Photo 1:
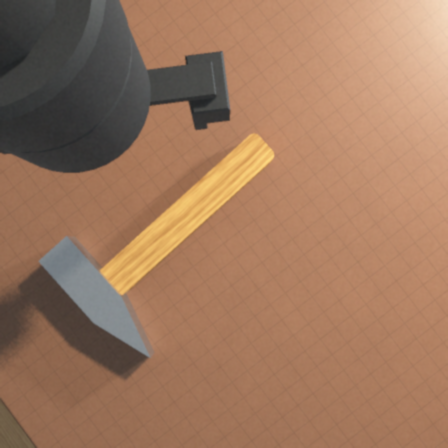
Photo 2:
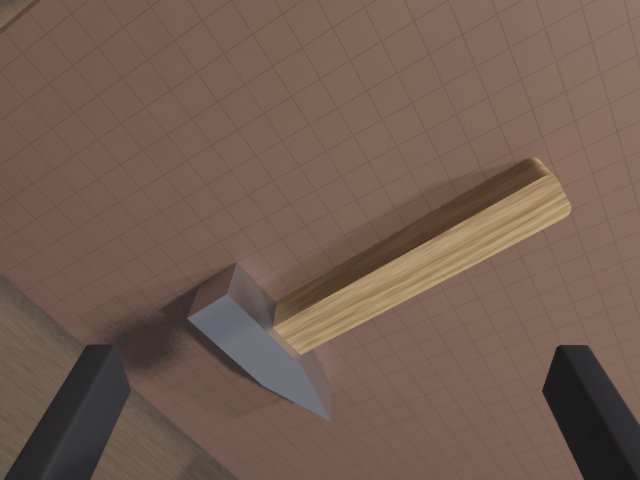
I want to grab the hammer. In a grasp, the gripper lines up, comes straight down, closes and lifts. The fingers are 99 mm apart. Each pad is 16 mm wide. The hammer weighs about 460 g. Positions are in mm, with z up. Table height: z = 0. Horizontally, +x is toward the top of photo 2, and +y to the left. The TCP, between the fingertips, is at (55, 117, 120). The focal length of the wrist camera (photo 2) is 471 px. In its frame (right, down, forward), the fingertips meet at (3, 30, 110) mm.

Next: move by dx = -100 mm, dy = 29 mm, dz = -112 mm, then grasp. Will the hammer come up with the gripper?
Yes.

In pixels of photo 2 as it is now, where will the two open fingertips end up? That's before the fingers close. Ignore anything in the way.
(187, 342) and (367, 342)

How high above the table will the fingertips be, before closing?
8 mm

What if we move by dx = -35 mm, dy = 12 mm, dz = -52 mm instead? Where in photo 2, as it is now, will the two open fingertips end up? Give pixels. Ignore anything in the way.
(164, 328) and (435, 328)

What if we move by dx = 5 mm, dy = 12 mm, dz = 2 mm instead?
(65, 360) and (505, 361)
